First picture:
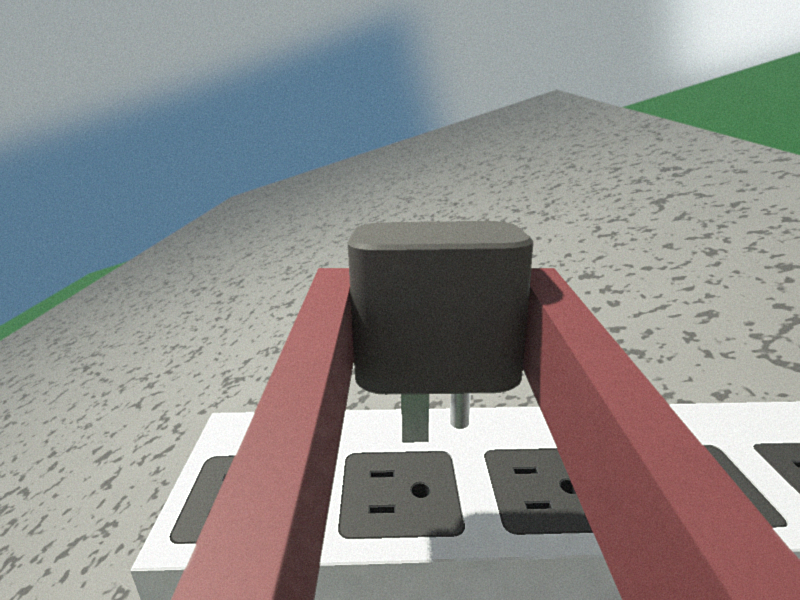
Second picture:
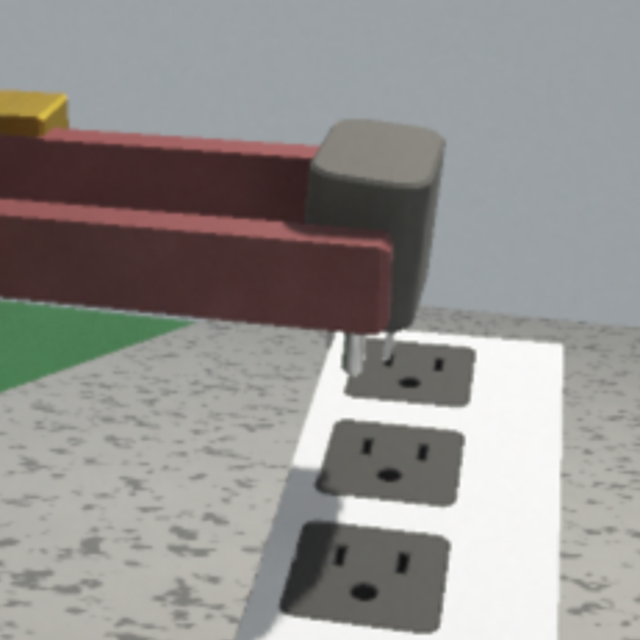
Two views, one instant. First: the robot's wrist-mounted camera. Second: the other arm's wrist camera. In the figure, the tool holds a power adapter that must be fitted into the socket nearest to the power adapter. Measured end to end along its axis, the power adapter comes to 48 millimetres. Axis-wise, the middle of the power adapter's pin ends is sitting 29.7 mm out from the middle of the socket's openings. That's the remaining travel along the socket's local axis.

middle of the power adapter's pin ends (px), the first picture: (435, 425)
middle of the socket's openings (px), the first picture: (400, 490)
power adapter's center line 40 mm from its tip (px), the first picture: (437, 267)
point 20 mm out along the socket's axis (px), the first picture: (400, 435)
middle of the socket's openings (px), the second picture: (392, 460)
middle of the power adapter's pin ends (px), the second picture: (355, 358)
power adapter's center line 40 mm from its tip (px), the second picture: (375, 185)
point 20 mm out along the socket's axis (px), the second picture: (394, 382)
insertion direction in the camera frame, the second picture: [0.03, 0.92, 0.39]
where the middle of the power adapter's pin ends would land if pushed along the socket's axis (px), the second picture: (352, 476)
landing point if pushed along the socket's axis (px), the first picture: (431, 512)
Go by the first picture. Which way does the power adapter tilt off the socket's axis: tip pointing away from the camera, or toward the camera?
toward
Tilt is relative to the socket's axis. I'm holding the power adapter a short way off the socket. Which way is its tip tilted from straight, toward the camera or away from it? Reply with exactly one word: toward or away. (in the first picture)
toward
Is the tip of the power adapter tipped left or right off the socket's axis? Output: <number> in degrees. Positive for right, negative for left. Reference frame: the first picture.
1.1
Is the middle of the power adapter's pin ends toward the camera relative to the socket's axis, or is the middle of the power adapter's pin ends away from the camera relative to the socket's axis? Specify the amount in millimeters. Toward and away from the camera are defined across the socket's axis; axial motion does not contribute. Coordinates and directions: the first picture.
toward, 7.1 mm
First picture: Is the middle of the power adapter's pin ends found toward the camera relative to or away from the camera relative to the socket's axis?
toward
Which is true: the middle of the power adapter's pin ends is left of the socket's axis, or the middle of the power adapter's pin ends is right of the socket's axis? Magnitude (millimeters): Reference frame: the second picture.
left, 8.6 mm
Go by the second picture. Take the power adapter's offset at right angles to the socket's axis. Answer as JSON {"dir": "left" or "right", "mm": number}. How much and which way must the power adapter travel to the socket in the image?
{"dir": "right", "mm": 8.6}
